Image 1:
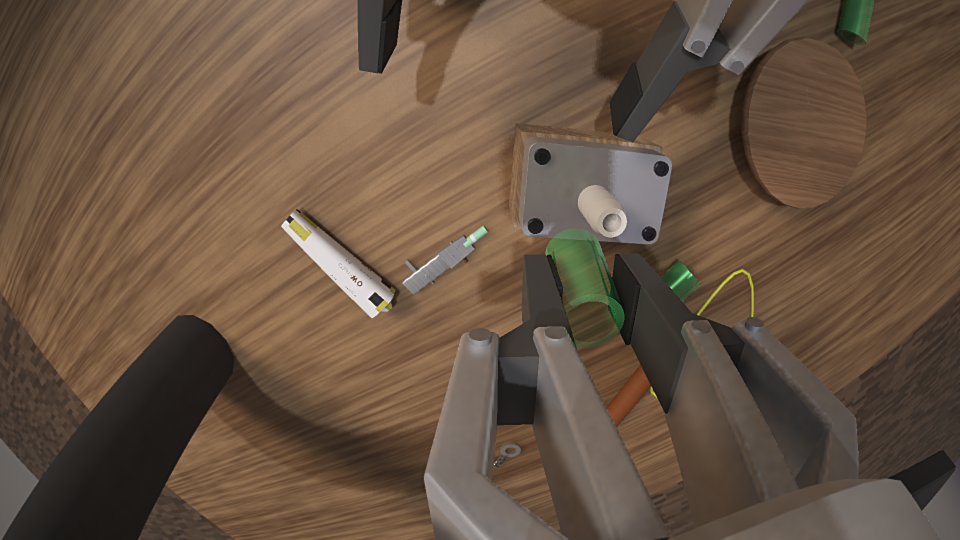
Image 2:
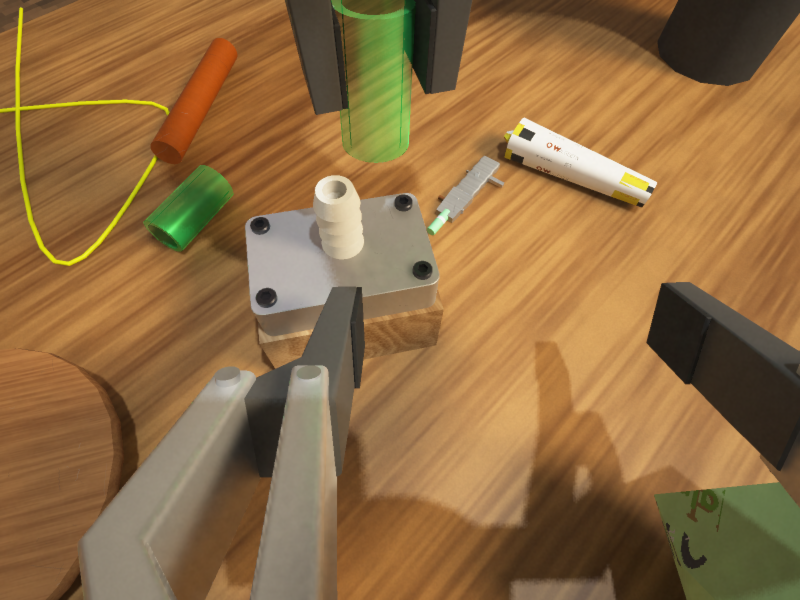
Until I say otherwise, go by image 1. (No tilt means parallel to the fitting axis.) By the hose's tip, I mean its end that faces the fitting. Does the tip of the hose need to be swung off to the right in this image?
No.

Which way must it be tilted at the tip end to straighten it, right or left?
left

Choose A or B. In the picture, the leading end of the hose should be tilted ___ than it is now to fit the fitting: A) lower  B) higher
A

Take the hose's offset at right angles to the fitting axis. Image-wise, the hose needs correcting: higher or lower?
Higher

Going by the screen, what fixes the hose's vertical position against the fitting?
Bring it higher

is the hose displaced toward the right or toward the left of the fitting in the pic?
toward the left
